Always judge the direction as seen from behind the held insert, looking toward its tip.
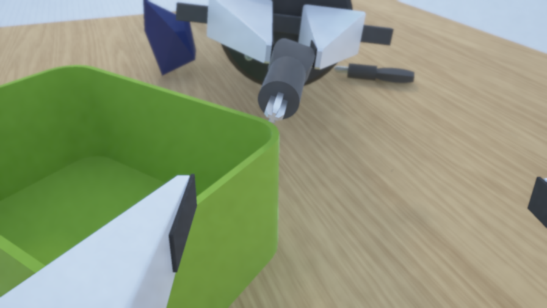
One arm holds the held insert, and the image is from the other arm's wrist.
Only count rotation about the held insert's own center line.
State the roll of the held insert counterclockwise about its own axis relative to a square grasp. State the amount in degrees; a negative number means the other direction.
+10
